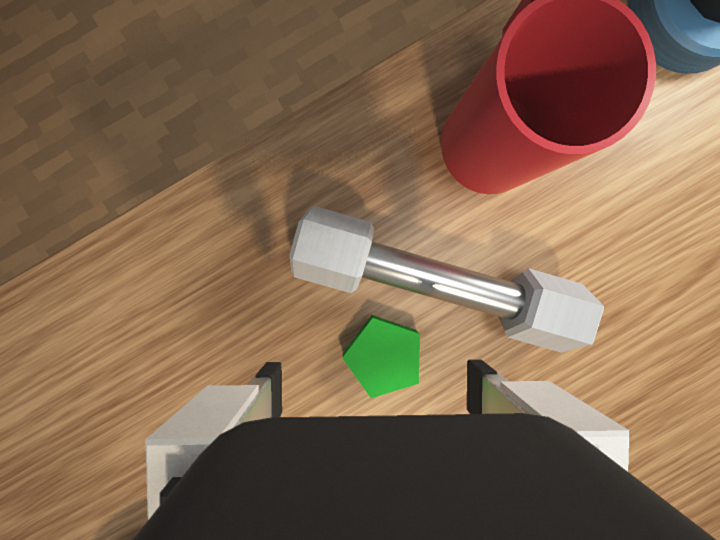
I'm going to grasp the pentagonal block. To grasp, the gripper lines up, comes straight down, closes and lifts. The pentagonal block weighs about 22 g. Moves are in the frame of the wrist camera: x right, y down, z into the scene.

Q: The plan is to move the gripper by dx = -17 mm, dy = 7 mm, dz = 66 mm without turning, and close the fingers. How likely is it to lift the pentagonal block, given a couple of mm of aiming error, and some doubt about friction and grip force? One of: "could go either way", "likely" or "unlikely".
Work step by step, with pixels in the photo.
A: Open fingertips: [283, 358] and [407, 356]
Their height above the table: 8 mm
Way in: a finger hits the pentagonal block at [418, 342].
Answer: unlikely

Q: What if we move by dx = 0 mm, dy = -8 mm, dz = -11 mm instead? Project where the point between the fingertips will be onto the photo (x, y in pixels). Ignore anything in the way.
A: [376, 376]

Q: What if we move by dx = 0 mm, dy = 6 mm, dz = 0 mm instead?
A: [375, 399]
